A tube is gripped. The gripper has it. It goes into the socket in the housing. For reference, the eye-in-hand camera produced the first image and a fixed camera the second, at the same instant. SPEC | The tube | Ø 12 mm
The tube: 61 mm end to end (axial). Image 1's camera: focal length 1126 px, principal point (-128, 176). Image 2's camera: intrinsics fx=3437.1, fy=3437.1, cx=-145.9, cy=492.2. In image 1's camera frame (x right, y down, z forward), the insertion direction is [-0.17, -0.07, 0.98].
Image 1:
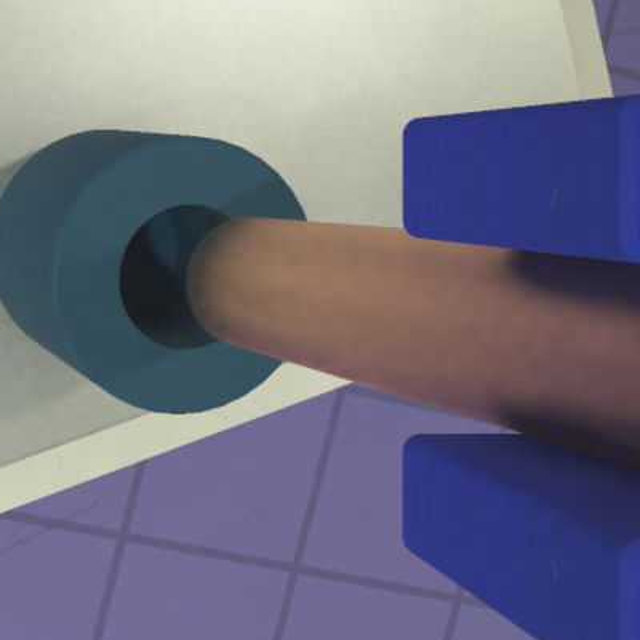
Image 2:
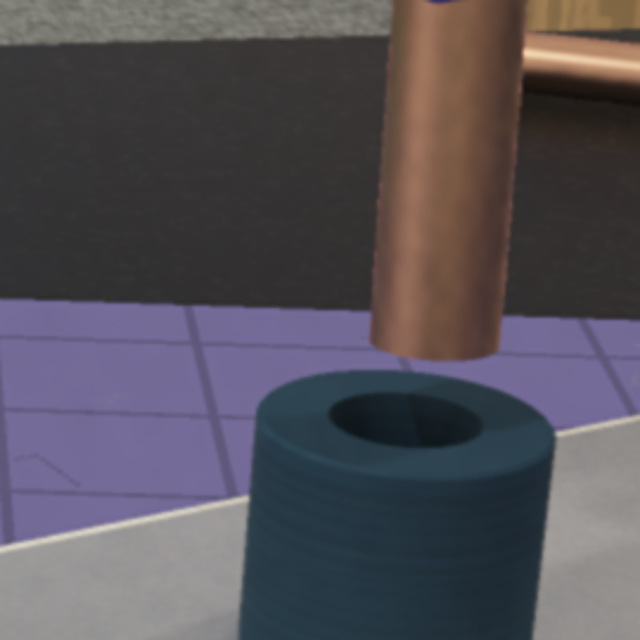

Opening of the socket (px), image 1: (188, 277)
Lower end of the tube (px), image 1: (246, 281)
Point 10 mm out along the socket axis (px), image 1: (237, 294)
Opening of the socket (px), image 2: (405, 419)
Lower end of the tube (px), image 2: (434, 343)
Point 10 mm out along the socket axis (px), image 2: (415, 318)
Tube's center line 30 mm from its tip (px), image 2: (458, 22)
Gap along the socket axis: 7.2 mm
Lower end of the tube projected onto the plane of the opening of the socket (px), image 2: (426, 415)
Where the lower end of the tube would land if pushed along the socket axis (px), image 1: (211, 269)

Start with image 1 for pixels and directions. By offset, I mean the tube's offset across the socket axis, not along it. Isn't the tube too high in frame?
Yes

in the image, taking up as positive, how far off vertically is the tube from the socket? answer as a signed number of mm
+1.4 mm

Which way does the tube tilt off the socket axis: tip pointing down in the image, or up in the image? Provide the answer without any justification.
Down

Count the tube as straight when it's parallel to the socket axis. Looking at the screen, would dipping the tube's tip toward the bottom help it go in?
No

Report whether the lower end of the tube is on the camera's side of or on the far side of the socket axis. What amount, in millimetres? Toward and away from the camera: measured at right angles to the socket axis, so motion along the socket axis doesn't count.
Far side, 2.0 mm

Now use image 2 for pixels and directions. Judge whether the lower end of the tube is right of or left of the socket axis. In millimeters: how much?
Right, 1.9 mm

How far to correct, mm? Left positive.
1.9 mm
